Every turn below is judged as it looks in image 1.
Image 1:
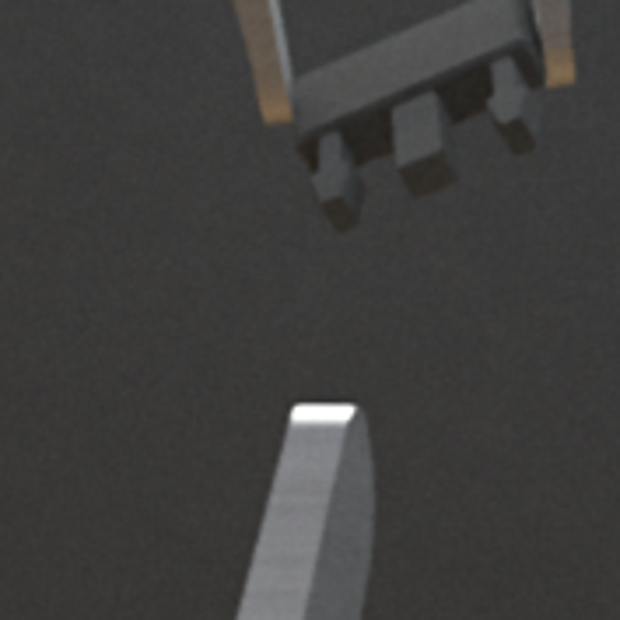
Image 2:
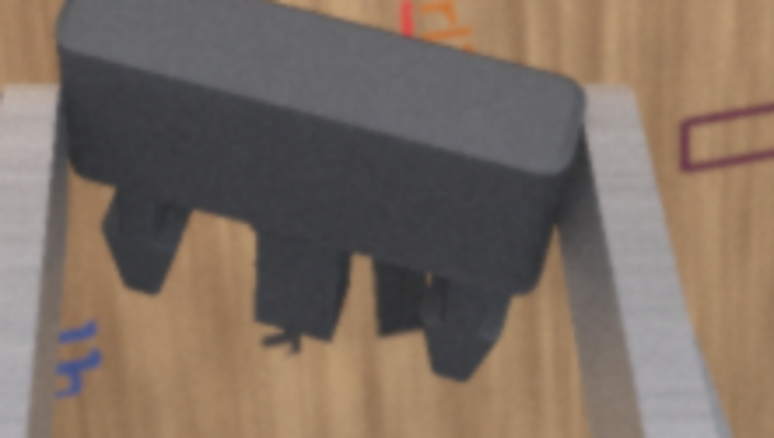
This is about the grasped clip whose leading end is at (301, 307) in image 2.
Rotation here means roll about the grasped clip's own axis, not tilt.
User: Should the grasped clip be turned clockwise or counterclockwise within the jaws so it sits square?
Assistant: Clockwise
